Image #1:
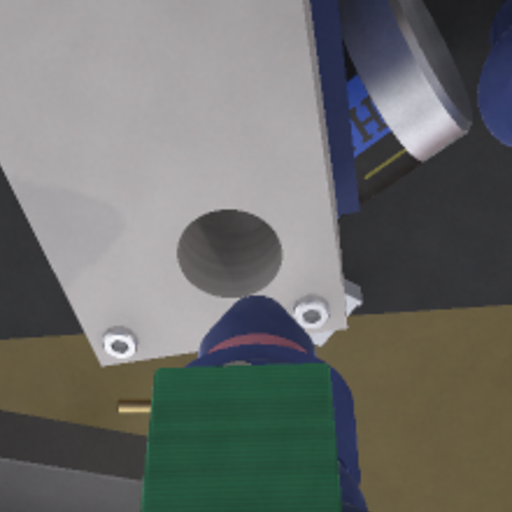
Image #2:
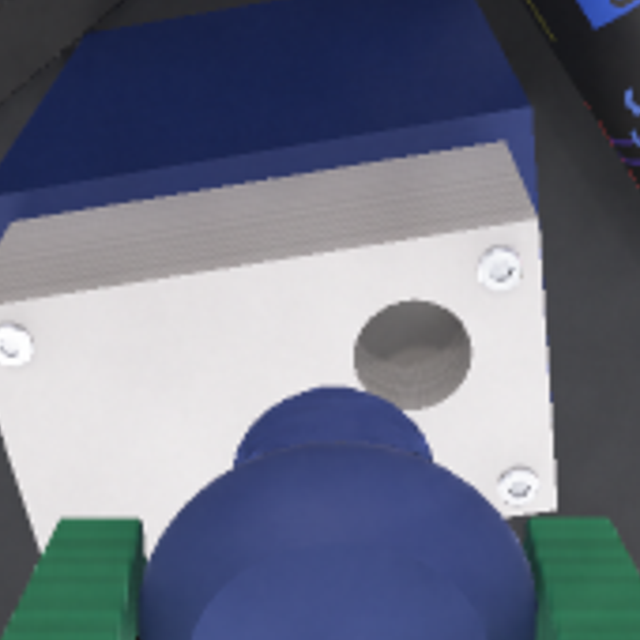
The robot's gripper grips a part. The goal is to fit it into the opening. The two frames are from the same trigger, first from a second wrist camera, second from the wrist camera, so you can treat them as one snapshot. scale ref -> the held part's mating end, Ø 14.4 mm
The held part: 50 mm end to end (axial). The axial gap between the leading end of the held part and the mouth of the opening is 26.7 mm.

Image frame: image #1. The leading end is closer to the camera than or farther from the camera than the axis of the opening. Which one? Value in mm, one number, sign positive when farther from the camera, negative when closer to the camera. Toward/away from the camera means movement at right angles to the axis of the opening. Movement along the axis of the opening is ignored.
-11.7
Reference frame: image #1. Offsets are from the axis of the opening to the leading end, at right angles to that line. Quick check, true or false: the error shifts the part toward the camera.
True
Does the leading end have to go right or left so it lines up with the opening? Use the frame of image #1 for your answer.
Left
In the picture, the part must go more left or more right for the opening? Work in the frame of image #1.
More left
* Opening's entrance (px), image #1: [229, 256]
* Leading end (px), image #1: [256, 318]
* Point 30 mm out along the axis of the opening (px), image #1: [228, 401]
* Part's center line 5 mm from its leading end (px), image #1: [257, 346]
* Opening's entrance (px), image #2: [412, 356]
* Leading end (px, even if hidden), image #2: [331, 414]
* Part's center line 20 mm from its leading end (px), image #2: [334, 498]
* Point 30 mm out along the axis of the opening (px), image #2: [428, 460]
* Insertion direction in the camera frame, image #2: [0.00, -0.57, 0.82]
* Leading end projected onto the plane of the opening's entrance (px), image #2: [329, 326]
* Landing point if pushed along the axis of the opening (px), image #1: [255, 187]
